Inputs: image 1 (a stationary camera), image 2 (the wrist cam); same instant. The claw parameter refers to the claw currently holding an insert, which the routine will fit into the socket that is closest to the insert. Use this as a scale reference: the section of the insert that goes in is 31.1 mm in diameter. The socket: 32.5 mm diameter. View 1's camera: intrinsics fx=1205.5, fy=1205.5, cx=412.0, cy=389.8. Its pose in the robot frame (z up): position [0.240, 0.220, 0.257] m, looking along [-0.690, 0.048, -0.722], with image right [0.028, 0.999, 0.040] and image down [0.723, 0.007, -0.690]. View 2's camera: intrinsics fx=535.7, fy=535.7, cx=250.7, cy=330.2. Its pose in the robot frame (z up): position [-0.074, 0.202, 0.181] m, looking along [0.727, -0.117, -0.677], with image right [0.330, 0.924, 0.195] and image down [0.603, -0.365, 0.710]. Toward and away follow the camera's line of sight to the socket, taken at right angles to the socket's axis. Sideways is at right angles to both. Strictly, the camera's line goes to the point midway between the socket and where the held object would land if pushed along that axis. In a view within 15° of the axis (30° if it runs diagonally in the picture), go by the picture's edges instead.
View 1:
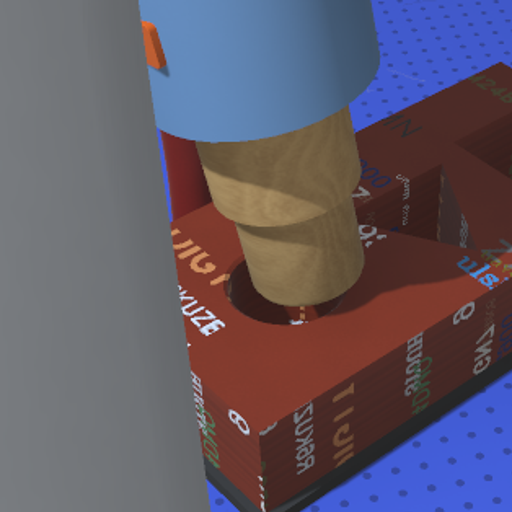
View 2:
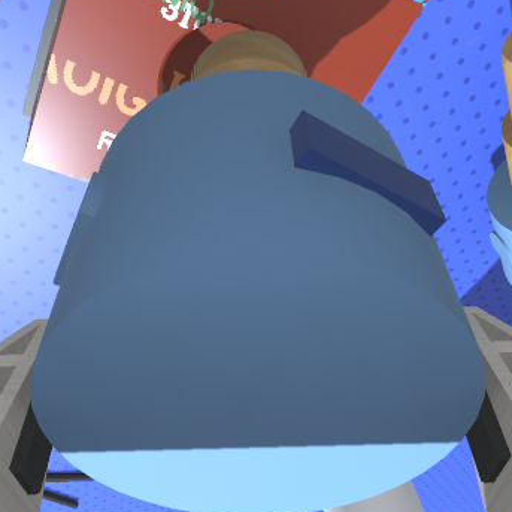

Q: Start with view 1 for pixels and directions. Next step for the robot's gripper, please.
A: Swing the insert's back end 10 degrees to the right and 3 degrees nearer to the camera, pivoting on its leading end. Shift the insert 6 mm to the left and 2 mm further from the camera. Then guide it straight in.
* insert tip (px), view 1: (309, 271)
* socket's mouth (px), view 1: (286, 282)
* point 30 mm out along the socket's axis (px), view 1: (282, 194)
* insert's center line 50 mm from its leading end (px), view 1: (268, 110)
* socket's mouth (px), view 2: (222, 90)
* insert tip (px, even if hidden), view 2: (248, 92)
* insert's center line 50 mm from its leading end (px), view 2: (251, 200)
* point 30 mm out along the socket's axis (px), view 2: (242, 143)
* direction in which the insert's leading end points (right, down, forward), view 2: [-0.01, -0.73, 0.68]
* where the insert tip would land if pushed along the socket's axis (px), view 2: (245, 84)
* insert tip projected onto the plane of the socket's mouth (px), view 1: (309, 285)
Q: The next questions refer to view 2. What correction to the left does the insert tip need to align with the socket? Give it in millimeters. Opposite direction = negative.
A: 6
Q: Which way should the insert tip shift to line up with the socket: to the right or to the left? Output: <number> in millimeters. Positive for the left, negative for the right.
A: 6
